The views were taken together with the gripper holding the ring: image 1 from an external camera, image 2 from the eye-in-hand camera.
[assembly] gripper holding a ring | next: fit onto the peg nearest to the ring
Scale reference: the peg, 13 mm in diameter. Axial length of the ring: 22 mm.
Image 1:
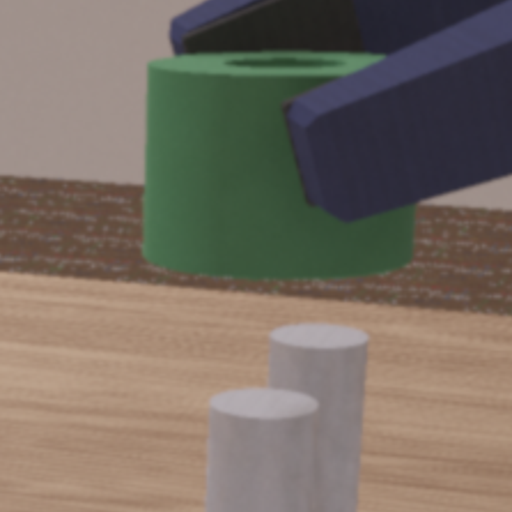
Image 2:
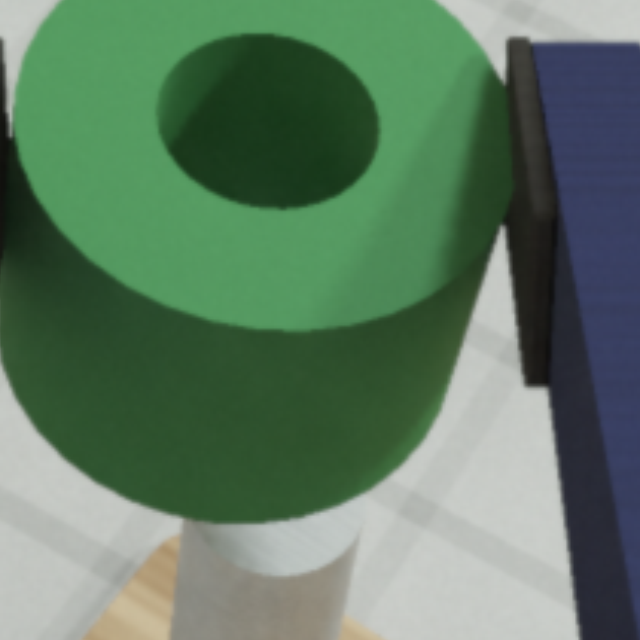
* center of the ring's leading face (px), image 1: [276, 257]
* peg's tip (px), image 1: [264, 403]
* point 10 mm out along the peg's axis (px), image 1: [268, 321]
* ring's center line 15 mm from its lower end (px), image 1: [282, 124]
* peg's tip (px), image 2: [276, 495]
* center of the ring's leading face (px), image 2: [226, 323]
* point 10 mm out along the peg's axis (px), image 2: [289, 417]
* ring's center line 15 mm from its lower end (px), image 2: [254, 186]
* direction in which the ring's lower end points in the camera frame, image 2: [-0.14, 0.66, 0.74]
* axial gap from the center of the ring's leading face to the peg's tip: 19 mm
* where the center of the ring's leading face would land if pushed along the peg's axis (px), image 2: [207, 475]
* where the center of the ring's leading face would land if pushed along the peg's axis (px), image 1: [268, 415]

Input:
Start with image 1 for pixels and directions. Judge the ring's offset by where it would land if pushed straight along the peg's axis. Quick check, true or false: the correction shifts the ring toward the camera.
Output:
False

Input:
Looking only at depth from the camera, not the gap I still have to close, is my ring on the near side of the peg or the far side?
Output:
It's on the near side.

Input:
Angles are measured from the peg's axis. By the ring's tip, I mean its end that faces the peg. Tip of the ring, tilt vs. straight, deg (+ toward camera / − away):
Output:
3°

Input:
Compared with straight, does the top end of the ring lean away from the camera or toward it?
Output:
away

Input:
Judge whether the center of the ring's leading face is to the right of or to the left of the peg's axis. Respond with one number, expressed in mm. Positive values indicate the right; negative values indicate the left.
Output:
1

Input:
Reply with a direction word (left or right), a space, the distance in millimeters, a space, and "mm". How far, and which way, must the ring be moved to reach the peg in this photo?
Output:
left 1 mm

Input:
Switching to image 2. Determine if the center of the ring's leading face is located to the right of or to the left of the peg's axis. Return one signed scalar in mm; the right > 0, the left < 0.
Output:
-5
